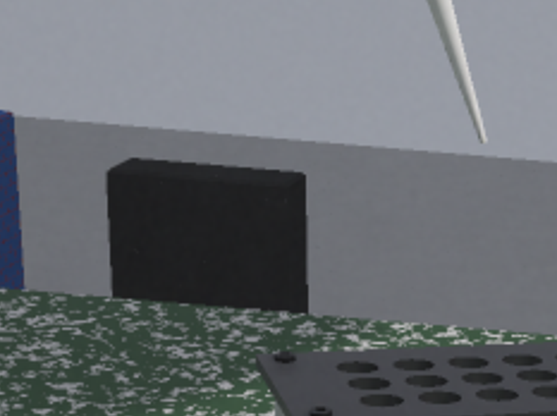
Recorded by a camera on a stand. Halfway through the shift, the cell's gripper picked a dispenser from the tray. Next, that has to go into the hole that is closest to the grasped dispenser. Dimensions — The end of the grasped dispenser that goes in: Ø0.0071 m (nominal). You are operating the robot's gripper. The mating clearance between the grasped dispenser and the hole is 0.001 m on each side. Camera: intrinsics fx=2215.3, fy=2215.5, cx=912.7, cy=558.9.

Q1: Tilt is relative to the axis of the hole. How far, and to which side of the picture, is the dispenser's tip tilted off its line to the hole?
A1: 17.4° to the right
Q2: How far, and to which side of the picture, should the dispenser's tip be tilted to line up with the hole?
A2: 17.4° to the left
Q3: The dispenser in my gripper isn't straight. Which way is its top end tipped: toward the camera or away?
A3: Toward the camera.
